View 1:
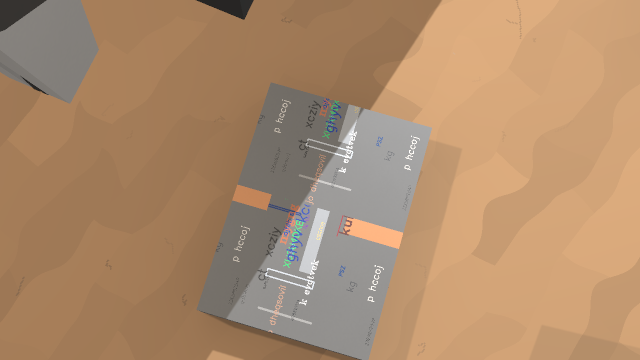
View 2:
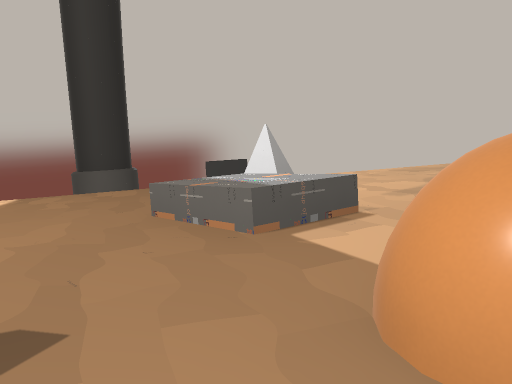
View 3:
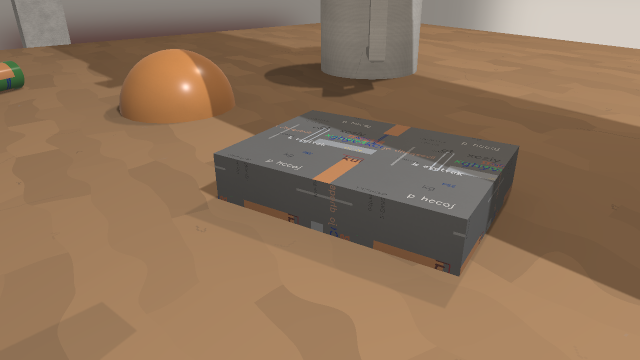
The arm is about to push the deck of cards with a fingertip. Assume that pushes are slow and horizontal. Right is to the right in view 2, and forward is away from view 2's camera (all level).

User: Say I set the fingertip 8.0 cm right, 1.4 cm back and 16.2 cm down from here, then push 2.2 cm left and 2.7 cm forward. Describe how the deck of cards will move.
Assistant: It slides along with almost no turn.
